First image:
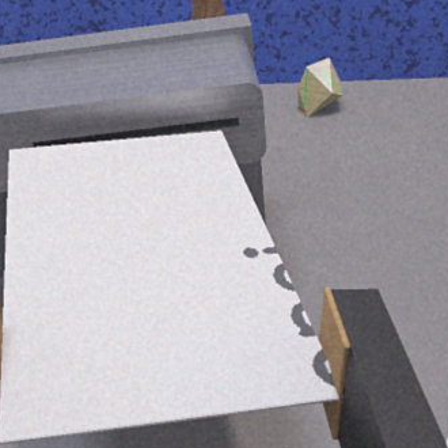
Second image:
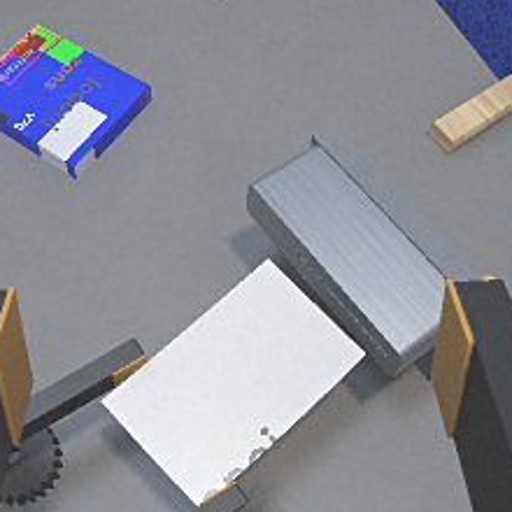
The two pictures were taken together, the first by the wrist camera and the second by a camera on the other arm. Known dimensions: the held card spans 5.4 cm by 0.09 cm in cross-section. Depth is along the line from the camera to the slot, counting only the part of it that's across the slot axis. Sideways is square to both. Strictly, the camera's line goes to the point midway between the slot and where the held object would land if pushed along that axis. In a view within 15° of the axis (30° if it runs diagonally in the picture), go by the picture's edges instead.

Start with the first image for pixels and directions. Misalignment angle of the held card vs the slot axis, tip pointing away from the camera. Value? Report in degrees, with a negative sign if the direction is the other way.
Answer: -1

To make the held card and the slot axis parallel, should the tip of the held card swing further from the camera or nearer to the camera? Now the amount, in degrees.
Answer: Further, 1°

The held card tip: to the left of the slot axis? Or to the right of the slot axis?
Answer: Left

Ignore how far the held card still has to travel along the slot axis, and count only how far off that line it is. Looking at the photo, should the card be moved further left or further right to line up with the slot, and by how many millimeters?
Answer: Further right, 5 mm

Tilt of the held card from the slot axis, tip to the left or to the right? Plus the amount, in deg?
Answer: Left, 8°

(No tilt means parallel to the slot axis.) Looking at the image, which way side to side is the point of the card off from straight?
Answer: Left

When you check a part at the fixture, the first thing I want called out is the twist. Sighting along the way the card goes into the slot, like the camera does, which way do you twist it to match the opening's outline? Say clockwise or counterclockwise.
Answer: counterclockwise

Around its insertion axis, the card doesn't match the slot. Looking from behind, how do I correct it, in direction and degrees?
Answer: Counter-clockwise by 6°

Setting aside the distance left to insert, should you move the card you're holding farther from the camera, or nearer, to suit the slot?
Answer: Farther

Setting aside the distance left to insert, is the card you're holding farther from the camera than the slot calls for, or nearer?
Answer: Nearer

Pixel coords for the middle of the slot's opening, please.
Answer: (135, 134)

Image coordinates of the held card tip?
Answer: (116, 141)

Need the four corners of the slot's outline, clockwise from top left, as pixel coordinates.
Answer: (32, 142), (238, 117), (239, 126), (34, 151)

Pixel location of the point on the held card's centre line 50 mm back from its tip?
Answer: (143, 269)

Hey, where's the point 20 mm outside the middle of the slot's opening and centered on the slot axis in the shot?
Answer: (134, 173)

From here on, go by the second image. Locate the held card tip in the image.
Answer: (316, 306)

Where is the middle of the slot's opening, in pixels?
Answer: (341, 304)

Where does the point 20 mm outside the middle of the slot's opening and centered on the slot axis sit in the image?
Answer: (301, 331)

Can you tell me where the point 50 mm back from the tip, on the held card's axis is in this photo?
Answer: (222, 391)

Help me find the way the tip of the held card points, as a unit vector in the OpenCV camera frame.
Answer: [0.73, -0.57, 0.37]

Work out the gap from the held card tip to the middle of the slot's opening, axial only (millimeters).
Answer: 10 mm

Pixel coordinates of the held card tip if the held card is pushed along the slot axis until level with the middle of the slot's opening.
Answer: (336, 292)

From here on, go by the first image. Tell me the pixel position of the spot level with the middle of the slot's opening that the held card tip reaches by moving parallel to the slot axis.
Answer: (118, 123)

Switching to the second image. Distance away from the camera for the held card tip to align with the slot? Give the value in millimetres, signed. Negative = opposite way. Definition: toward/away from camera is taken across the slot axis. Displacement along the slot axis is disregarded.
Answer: 3

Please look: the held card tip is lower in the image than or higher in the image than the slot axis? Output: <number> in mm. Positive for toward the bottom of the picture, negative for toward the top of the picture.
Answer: -5
